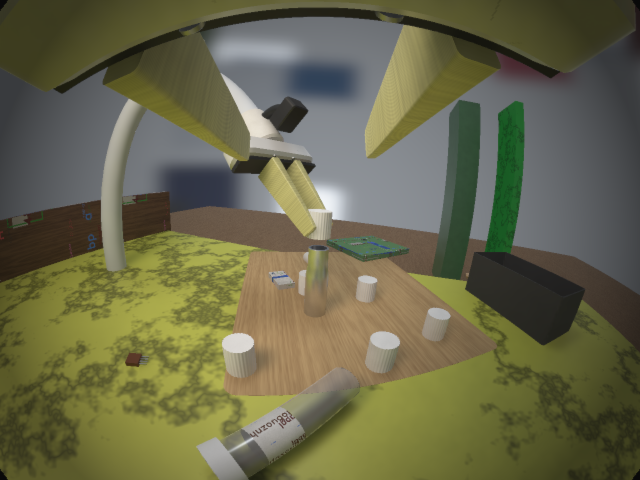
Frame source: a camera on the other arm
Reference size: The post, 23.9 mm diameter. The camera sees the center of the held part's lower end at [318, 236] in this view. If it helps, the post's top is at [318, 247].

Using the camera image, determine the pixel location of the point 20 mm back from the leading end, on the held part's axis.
[319, 219]
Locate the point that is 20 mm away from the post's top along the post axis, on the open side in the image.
[320, 230]
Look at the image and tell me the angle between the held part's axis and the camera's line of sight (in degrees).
76.5
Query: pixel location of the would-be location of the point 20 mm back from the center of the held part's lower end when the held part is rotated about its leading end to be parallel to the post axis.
[319, 219]
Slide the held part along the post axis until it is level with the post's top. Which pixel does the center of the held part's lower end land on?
[317, 248]
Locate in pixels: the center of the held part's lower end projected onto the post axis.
[319, 236]
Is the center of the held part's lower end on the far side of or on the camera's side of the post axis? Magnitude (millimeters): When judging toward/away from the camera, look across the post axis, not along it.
Can't tell exactly from this view: probably between 14 mm to the camera's side and 4 mm to the far side. A closer look or another angle would help.
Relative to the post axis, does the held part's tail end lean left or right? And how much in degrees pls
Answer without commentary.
0.6 degrees right
